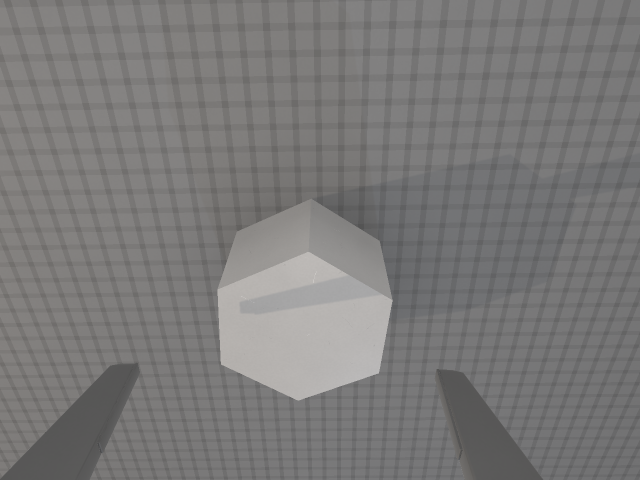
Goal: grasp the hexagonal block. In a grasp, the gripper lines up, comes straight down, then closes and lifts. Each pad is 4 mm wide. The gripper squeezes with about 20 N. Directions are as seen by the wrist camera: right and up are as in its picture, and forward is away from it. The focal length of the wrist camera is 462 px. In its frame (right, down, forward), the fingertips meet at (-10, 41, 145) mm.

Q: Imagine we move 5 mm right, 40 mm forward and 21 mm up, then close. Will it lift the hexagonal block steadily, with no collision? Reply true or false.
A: true

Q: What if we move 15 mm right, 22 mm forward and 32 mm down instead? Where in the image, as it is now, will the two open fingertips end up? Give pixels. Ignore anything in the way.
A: (203, 438) and (461, 443)

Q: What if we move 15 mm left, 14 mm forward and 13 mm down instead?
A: (110, 394) and (381, 400)

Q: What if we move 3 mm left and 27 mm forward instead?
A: (160, 347) and (410, 352)

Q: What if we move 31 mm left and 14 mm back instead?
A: (8, 381) and (337, 387)
